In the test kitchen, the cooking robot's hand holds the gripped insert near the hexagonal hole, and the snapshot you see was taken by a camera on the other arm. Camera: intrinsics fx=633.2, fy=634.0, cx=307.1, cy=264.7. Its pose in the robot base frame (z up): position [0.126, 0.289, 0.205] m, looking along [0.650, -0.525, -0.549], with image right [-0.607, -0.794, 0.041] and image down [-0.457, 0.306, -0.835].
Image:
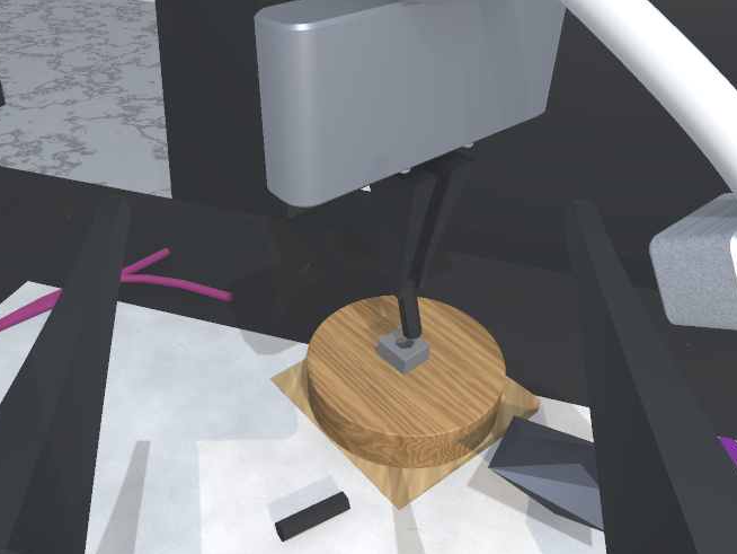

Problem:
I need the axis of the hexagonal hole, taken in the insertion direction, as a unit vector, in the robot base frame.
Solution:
[0.00, -0.09, -1.00]

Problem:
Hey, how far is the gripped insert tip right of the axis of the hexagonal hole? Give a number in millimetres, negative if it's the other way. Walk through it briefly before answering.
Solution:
Tip at (412, 334), hexagonal hole at (404, 342)
Gap along the axis ≈ 9.2 mm
Pushed straight in, it lands at (411, 347)
Its miss has a component of 7.8 px right
Scale that way ≈ 2.03 px/mm
Offset = 7.8 / 2.03 = 3.8 mm
Final answer: 3.8

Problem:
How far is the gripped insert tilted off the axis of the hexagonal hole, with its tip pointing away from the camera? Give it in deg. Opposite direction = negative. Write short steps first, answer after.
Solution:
If it were straight, the gripped insert would be seen about 48° from end-on
It's seen about 53° from end-on
Its back end leans 53 - 48 = 5° away from the camera, so its tip points towards the camera
Final answer: -5

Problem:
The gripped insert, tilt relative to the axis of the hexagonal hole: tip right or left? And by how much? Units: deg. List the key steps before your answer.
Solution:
Tip at (412, 334)
20 mm back along its center line: (407, 300)
If it were straight, that would be at (415, 302)
The difference has a component of 8.1 px left
At about 2.15 px/mm, that's 8.1 / 2.15 = 3.8 mm
Its back end leans asin(3.8 / 20) = 11° that way, so its tip points right
Final answer: Right, 11°

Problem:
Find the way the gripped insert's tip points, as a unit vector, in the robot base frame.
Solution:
[-0.19, -0.16, -0.97]

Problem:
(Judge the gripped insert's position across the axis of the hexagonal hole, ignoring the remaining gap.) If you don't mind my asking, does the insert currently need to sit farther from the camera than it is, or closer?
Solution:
farther

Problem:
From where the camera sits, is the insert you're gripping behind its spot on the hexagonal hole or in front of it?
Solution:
In front

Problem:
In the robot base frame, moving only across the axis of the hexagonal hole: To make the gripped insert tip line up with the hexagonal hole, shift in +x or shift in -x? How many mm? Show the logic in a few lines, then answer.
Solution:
Move right ≈ -3.9 mm, along [-0.74, -0.67, 0.06]
Move away from the camera ≈ 3.5 mm, along [0.67, -0.74, 0.07]
x: -3.9 × -0.74 + 3.5 × 0.67 = 5.2 mm
Final answer: +x, 5.2 mm
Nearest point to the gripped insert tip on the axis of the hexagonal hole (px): (405, 328)
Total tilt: 12°
